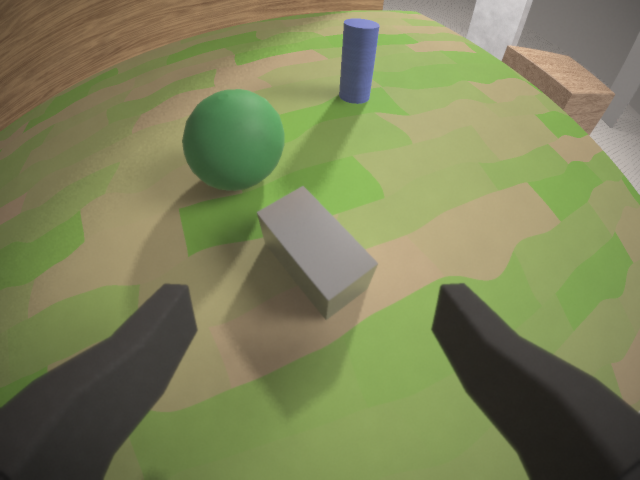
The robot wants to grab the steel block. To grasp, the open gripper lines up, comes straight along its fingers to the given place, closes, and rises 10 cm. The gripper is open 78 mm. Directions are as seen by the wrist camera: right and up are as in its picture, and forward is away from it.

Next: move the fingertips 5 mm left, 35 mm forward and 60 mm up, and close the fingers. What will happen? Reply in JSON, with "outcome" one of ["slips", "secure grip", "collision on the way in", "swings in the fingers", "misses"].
{"outcome": "misses"}
